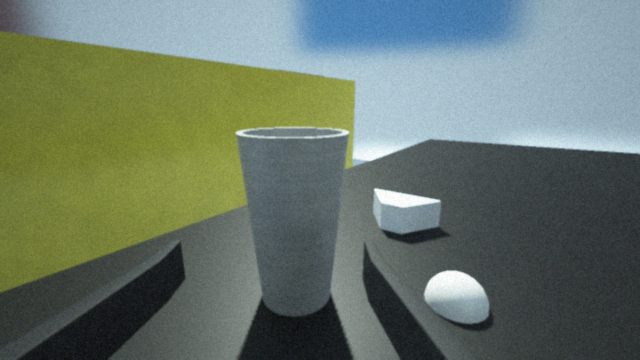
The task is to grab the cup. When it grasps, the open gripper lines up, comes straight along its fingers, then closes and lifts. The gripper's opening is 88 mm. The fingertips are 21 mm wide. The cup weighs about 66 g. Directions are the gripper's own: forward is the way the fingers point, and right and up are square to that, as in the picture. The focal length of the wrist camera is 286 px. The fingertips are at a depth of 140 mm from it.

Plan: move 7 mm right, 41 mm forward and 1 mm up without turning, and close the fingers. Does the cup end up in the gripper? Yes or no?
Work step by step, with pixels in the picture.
Open fingertips: (223, 225) and (363, 225)
Their height above the table: 56 mm
Way in: clear.
The fingers overlap it by 20 mm from their tips.
Width at the pads: 54 mm
Once gripped, the pads press on it about 20° from head-on.
Weight: about 66 g
Center of mass: (295, 219)
The pads can hold that.
Answer: Yes

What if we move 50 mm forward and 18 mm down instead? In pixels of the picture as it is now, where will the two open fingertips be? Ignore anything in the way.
(220, 244) and (350, 244)

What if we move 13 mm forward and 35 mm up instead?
(186, 183) and (362, 184)

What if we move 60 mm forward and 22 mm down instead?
(225, 242) and (349, 242)

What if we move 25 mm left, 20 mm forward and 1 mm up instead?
(154, 239) and (313, 239)

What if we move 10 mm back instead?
(173, 271) and (366, 271)

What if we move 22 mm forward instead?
(200, 239) and (357, 239)

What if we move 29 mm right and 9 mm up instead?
(241, 243) and (423, 243)

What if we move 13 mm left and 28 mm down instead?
(164, 309) and (335, 309)
